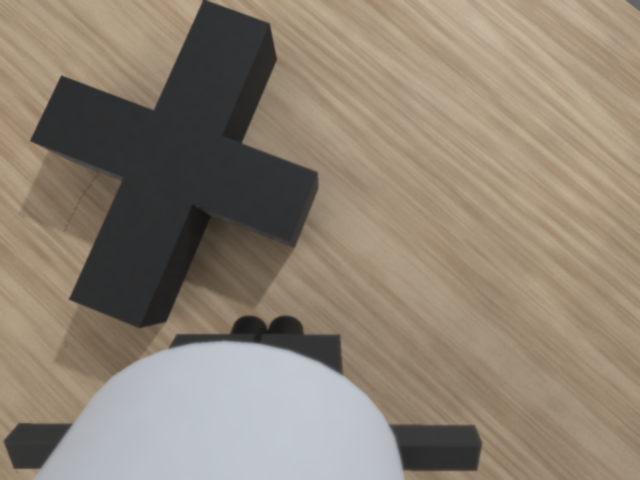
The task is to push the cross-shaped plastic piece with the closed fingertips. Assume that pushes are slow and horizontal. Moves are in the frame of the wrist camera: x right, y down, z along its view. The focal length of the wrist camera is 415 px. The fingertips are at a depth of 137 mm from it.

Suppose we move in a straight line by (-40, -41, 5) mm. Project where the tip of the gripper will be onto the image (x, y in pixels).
(154, 210)

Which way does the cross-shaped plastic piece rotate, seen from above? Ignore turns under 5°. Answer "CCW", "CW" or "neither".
CW
